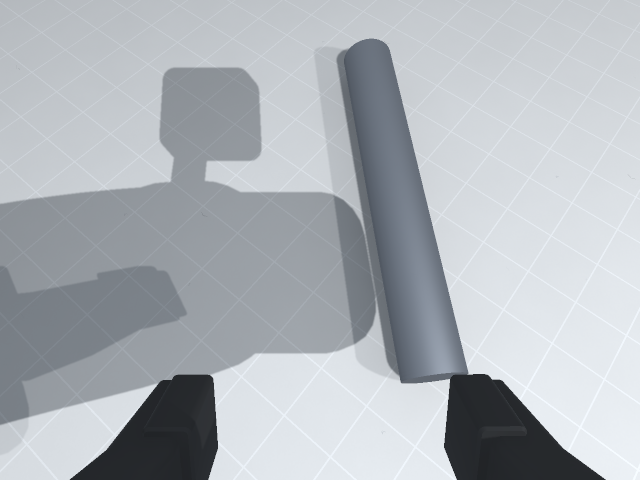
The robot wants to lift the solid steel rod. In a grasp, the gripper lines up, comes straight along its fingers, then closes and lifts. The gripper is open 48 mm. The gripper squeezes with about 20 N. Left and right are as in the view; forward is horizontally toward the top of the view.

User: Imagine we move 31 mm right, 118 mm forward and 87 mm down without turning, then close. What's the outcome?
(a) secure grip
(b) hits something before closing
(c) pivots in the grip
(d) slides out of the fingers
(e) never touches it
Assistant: a
